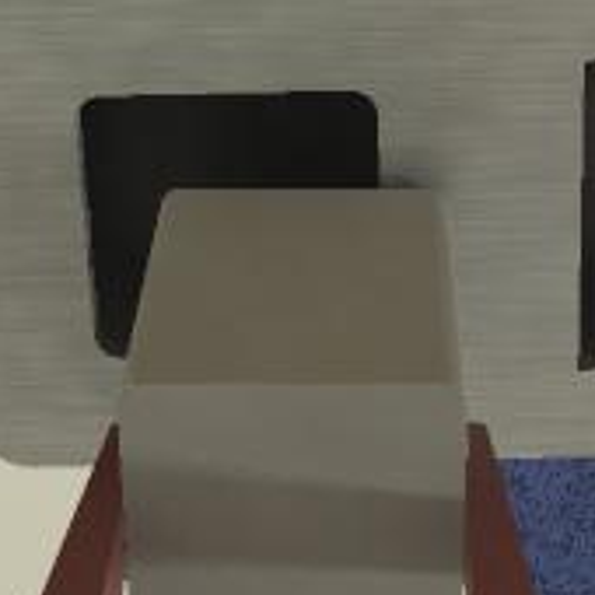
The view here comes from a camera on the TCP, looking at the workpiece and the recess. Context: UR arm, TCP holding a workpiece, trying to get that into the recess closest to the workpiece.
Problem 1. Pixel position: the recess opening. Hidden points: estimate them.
(232, 228)
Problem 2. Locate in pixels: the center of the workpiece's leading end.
(306, 314)
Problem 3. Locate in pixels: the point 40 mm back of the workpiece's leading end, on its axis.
(295, 517)
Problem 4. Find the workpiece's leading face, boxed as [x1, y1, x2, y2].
[160, 188, 449, 433]
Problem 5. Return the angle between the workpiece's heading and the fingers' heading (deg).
0.0°
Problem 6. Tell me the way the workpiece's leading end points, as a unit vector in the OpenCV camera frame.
[0.00, -0.35, 0.93]
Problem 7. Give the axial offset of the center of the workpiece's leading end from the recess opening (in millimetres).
3 mm
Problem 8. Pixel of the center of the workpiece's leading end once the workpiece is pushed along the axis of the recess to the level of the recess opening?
(307, 303)
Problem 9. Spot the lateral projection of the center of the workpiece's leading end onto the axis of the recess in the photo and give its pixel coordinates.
(231, 238)
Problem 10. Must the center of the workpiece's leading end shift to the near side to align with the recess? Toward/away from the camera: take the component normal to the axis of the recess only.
yes
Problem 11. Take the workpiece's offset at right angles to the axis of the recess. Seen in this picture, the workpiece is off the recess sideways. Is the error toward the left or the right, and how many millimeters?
Toward the right, 10 mm
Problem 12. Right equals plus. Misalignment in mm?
10 mm
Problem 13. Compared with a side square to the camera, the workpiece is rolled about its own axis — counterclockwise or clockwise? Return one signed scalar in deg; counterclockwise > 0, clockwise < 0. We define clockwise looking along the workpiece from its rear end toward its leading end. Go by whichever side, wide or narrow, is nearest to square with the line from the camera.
3.5
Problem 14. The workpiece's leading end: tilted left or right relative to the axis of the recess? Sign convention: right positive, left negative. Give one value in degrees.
0.0
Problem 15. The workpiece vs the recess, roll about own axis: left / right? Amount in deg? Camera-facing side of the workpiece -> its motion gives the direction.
right, 1.4°
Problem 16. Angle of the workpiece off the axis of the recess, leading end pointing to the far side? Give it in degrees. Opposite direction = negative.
0.0
